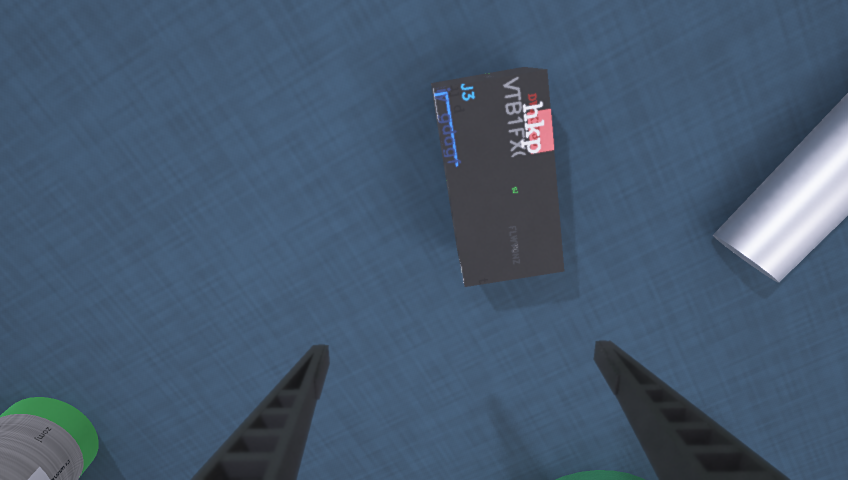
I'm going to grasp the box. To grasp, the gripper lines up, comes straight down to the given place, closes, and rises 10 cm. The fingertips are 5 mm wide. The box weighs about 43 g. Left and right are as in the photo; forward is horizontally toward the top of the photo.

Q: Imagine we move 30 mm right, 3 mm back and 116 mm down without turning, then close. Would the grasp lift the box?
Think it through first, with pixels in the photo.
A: Open fingertips: (434, 222) and (577, 220)
Their height above the table: 24 mm
Way in: clear.
The fingers overlap it by 22 mm from their tips.
Width at the pads: 44 mm
Once gripped, the pads press on it about 10° from head-on.
Weight: about 43 g
Center of mass: (495, 173), 22 mm horizontally from the middle of where it's gripped
The pads can hold that.
Answer: Yes

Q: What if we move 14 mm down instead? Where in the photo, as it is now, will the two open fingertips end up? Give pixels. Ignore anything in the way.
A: (337, 324) and (578, 321)

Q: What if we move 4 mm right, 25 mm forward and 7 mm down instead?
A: (344, 250) and (613, 247)

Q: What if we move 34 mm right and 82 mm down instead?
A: (446, 241) and (612, 239)

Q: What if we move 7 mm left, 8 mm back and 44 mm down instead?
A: (332, 303) and (529, 300)
